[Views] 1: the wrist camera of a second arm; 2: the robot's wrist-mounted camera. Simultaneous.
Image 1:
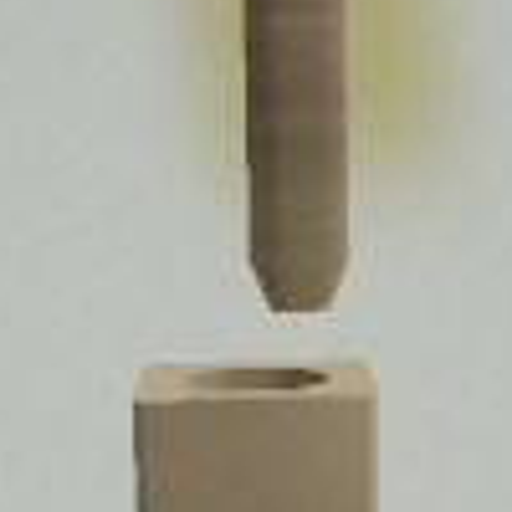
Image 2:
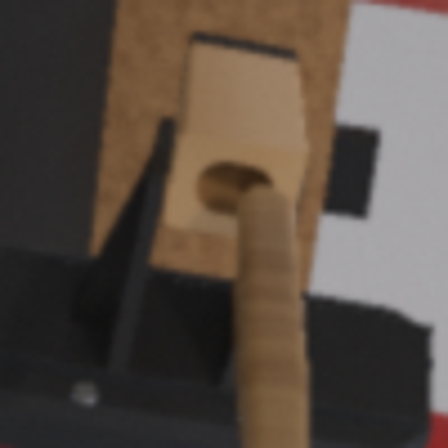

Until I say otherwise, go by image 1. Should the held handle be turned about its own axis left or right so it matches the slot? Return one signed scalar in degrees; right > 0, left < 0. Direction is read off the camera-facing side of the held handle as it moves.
-4
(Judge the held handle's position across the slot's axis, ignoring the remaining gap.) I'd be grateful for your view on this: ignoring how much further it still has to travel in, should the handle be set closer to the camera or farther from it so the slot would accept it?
closer
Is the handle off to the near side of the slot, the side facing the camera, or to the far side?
far
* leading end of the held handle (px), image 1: (300, 309)
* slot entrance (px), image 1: (254, 378)
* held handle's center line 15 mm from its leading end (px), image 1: (296, 126)
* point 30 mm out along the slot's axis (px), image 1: (245, 5)
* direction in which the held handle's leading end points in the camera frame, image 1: [0.02, 0.98, 0.21]
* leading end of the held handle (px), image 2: (265, 195)
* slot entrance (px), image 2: (235, 190)
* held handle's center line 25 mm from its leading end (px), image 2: (268, 288)
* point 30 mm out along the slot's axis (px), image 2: (234, 299)
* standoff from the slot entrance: 5.2 mm
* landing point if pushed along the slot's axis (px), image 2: (264, 179)
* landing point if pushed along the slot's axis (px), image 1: (301, 371)
